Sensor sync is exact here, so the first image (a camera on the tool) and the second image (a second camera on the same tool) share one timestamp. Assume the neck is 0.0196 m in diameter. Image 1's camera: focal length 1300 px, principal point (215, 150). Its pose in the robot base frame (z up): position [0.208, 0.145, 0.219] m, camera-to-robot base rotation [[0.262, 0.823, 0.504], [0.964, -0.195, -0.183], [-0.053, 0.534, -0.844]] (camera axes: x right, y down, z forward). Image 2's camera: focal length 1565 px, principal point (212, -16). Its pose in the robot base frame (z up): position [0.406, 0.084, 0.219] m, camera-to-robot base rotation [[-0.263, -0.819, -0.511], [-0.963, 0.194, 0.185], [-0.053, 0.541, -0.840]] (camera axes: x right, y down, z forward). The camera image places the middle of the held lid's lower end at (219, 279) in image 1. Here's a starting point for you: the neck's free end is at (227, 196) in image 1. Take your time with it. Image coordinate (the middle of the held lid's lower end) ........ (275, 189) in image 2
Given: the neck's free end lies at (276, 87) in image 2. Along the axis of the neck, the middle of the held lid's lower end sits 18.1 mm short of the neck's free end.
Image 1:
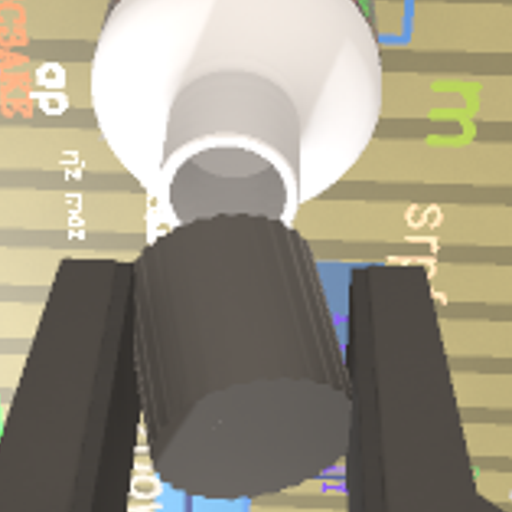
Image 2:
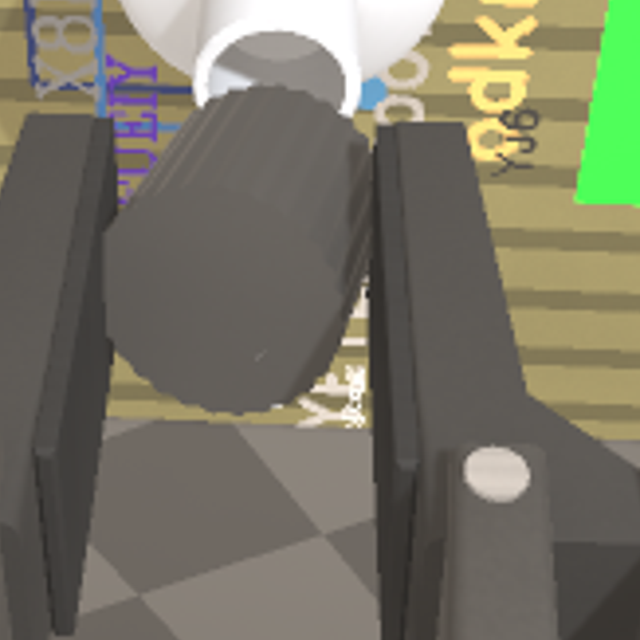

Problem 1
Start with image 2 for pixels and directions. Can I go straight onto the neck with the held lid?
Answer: Not yet. Swing the held lid's tail end 13° right and 13° away from the camera, pivoting on its leading end. Then slide it straight on.
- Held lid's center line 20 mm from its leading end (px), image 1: (250, 414)
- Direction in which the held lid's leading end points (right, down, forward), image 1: [-0.17, -0.70, 0.69]
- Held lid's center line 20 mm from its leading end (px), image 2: (225, 282)
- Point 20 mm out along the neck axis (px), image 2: (272, 201)
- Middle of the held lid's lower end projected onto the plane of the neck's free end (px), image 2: (278, 87)
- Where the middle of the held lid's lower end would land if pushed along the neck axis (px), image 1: (226, 196)
